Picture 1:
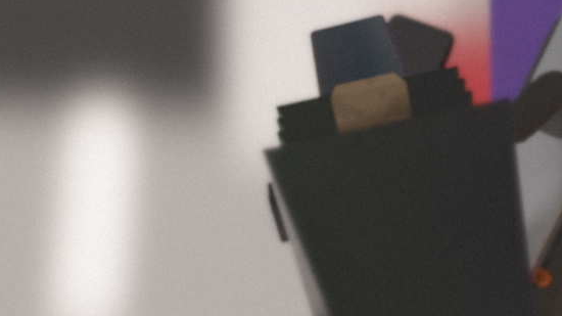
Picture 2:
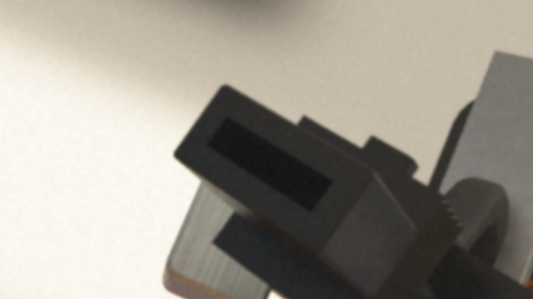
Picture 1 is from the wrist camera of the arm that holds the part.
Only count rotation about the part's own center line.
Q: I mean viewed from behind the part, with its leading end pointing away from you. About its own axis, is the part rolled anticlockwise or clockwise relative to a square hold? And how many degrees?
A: Anticlockwise, 13°
